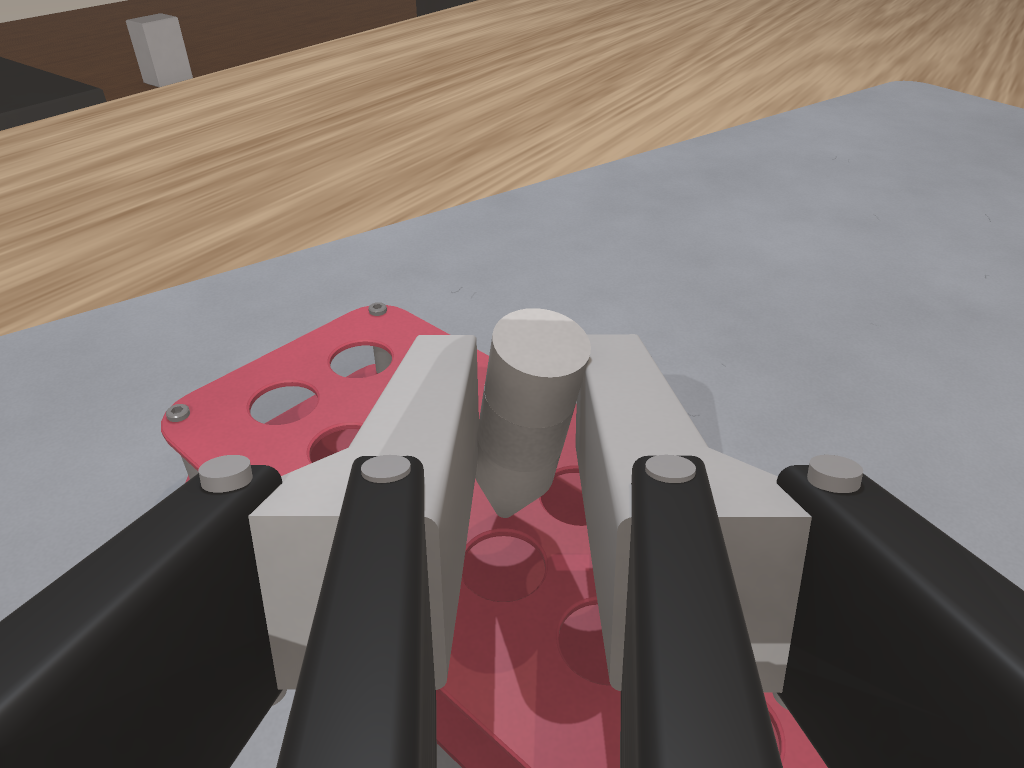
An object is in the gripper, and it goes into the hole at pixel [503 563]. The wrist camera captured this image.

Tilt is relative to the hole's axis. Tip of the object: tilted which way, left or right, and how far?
7° to the left

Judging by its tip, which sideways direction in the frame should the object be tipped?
Right

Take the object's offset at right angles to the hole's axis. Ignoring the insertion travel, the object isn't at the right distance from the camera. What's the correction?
Bring it closer to the camera.

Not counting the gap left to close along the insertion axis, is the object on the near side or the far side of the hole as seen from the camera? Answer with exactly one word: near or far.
far

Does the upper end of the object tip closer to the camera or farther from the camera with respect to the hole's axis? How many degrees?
Closer, 8°

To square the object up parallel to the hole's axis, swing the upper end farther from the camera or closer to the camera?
Farther

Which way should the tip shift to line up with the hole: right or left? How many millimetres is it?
Left, 0.1 mm

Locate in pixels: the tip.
x=504, y=509

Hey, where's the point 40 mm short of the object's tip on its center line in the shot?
x=538, y=355

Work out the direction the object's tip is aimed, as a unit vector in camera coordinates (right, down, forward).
[-0.13, 0.68, 0.72]

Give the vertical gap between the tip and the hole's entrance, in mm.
1.5 mm

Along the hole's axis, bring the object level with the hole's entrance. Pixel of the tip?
x=504, y=515

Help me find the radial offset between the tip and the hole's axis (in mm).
10.9 mm
